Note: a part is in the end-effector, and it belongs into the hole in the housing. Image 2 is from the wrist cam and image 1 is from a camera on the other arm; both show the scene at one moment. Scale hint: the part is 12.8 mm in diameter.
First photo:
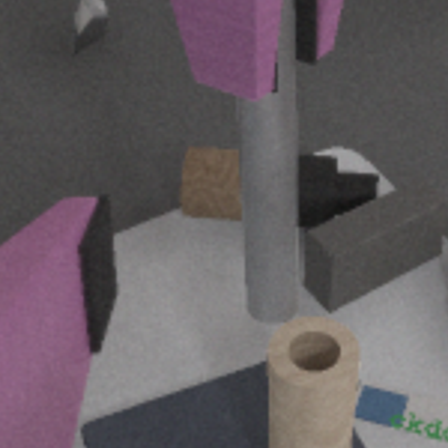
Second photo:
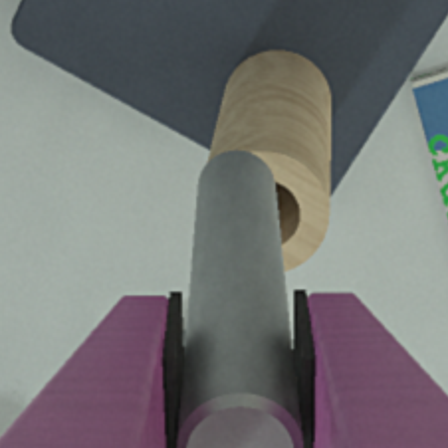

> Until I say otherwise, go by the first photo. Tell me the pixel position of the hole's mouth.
[314, 351]

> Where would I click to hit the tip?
[272, 309]

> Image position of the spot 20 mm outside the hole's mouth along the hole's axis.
[316, 298]

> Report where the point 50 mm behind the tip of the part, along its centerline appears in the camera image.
[267, 136]

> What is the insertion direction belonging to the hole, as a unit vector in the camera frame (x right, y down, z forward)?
[0.00, 0.69, 0.72]

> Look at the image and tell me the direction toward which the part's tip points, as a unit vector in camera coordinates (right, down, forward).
[0.03, 0.76, 0.64]

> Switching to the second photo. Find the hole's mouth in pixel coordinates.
[262, 214]

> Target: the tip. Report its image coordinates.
[236, 186]

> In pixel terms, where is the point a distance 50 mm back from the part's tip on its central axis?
[238, 300]

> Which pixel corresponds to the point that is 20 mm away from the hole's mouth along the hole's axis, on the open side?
[256, 263]

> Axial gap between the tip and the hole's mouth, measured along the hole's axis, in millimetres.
13 mm

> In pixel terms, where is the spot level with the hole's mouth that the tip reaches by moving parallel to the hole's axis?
[241, 159]

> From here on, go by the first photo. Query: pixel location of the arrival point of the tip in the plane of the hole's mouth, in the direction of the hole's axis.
[273, 341]

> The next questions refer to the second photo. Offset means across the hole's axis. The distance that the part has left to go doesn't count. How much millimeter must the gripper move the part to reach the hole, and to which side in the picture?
5 mm to the right

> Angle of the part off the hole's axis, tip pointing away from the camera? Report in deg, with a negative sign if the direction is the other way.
5

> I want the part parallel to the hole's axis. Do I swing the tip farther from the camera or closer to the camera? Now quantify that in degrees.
closer, 5 degrees

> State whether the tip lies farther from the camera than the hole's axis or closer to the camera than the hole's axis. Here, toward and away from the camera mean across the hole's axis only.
closer

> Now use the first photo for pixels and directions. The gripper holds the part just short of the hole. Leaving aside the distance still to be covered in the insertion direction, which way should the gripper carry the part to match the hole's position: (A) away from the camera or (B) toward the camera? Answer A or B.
B

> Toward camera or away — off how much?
3 mm away from the camera.
